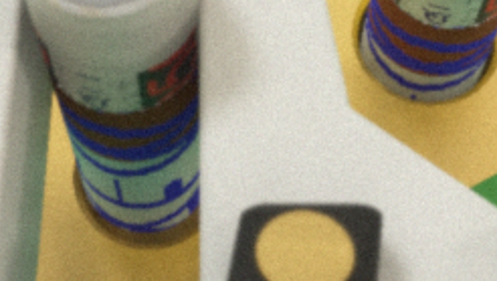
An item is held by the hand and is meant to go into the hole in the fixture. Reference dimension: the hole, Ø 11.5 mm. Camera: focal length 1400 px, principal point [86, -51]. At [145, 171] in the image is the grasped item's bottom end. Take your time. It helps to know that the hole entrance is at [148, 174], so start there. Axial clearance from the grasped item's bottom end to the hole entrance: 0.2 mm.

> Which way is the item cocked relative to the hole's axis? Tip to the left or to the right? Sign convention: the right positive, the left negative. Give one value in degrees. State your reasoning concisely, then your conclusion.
Tip at [145, 171]
30 mm back along its center line: [120, 28]
If it were straight, that would be at [119, 28]
The difference has a component of 1.6 px to the right
At about 15.66 px/mm, that's 1.6 / 15.66 = 0.1 mm
Its tail end leans asin(0.1 / 30) = 0° that way
=> 0
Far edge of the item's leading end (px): [135, 115]
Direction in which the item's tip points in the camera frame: [0.09, 0.45, 0.89]
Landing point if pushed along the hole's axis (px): [145, 172]
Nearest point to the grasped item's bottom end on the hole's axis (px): [148, 174]
